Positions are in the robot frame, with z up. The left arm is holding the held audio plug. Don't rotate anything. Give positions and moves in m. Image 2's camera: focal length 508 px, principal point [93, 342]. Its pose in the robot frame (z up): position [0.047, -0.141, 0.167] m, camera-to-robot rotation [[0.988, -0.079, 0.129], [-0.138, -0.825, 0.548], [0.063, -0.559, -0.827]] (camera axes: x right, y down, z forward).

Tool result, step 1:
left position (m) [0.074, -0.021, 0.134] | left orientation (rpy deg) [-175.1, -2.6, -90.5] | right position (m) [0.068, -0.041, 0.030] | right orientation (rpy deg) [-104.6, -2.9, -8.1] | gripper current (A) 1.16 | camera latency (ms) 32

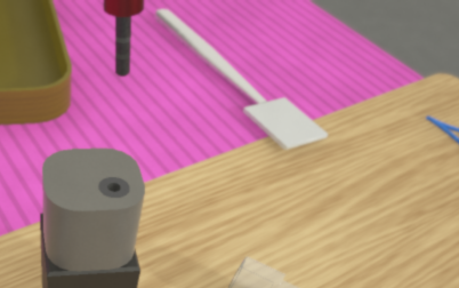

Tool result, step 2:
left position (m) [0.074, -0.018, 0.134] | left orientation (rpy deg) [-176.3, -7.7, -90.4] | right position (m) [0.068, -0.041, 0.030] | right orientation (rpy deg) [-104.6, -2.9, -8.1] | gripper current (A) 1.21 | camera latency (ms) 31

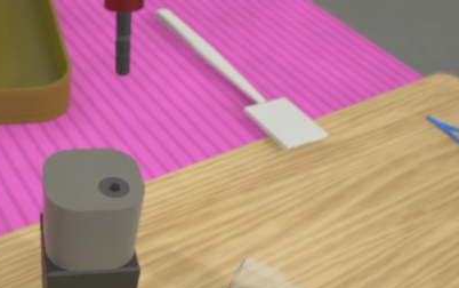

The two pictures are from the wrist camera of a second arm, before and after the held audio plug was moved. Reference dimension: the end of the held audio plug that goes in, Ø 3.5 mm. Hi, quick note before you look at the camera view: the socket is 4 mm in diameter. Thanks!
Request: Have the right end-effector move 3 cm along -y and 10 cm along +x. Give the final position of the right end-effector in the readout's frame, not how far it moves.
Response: [0.168, -0.071, 0.030]

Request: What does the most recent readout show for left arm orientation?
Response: [-176.3, -7.7, -90.4]
